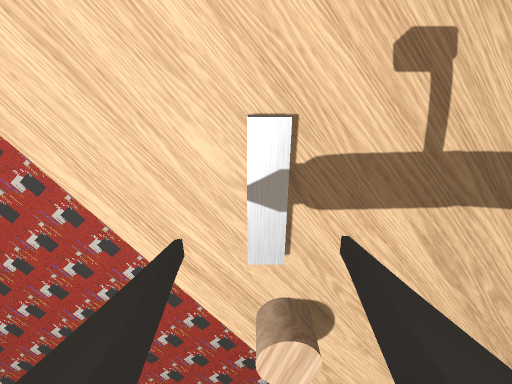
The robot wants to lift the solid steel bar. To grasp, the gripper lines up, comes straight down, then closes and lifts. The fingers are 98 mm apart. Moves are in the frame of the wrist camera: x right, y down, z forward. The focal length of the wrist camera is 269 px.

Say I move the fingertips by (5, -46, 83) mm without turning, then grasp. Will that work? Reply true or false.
true
